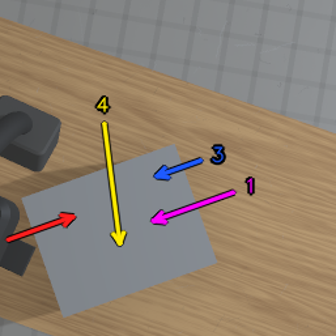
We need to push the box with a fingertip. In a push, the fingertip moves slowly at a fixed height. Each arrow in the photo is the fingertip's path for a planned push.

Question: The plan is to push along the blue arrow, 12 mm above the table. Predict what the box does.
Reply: It slides, and turns counterclockwise by about 15° (seen from above).
